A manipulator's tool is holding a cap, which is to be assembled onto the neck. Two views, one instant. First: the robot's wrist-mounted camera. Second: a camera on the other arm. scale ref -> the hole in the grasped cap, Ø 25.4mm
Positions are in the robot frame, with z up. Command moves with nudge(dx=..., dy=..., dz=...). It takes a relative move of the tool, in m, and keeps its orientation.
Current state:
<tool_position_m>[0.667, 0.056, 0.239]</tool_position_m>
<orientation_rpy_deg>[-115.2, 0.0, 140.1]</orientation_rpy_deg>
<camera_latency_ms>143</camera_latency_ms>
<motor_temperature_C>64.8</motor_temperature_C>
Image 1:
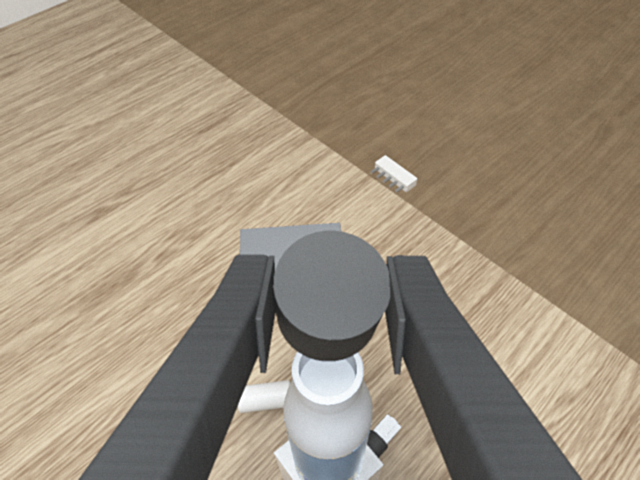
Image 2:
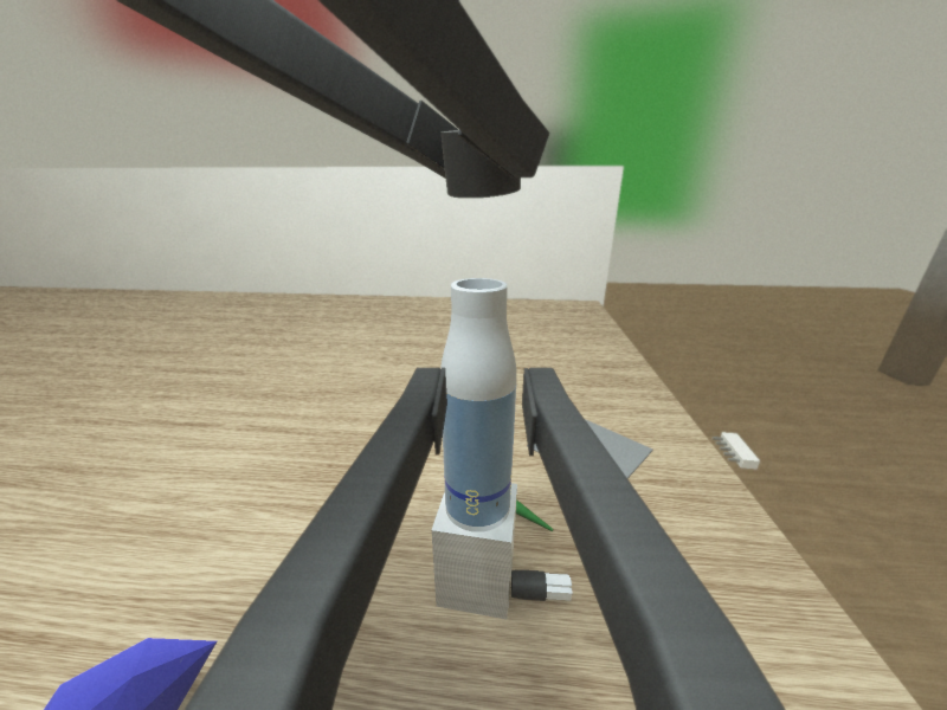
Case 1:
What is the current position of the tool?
[0.667, 0.056, 0.239]

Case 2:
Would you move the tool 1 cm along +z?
nudge(dx=0.000, dy=0.000, dz=0.010)
